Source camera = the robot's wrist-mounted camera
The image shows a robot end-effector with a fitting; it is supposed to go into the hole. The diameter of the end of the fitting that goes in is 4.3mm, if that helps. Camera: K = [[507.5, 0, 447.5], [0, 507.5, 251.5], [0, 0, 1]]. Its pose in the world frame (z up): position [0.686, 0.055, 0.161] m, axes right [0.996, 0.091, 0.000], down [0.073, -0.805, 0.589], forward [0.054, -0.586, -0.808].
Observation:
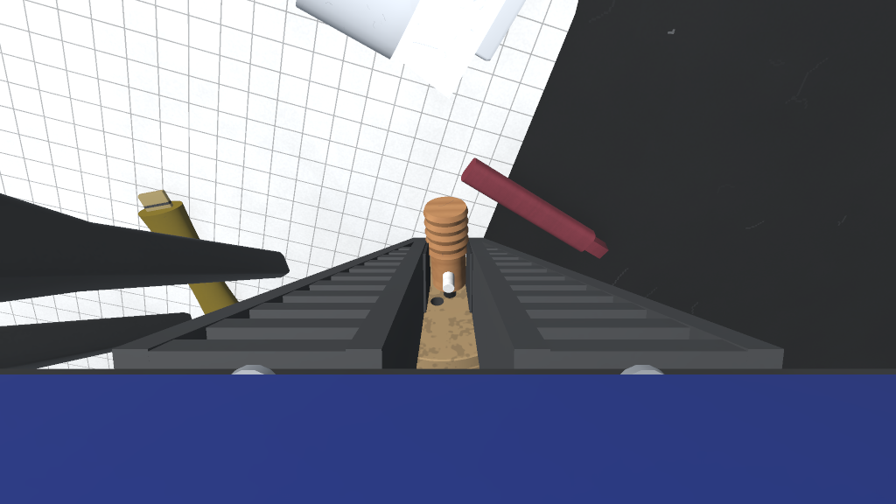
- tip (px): [450, 294]
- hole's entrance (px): [437, 301]
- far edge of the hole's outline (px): [437, 296]
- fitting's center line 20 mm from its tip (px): [447, 245]
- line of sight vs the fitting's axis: 47 degrees
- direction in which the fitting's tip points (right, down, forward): [0.04, 0.79, 0.61]

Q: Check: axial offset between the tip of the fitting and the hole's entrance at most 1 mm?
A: no
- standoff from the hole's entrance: 8.6 mm
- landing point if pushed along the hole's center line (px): [450, 313]
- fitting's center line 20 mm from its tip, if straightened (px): [448, 244]

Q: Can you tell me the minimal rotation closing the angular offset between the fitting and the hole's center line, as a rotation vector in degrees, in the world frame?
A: [-2, 0, -1]

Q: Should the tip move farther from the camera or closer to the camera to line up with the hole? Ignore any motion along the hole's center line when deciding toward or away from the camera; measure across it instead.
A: farther

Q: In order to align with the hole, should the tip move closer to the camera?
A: no

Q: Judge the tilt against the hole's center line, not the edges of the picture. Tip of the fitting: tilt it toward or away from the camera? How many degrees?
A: Toward, 2°

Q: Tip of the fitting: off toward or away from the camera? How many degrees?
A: Away, 2°

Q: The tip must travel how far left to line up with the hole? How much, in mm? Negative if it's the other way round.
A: +4.4

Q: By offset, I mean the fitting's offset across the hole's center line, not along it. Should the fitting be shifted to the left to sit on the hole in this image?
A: Yes

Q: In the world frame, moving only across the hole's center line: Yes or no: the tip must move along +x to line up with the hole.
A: no

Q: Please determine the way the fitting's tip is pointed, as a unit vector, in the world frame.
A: [0.13, -0.99, -0.03]

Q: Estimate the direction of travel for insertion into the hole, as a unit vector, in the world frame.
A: [0.11, -0.99, 0.00]

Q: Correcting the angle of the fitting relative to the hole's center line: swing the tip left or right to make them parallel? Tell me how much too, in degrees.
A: 1 degree left
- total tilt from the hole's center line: 2 degrees
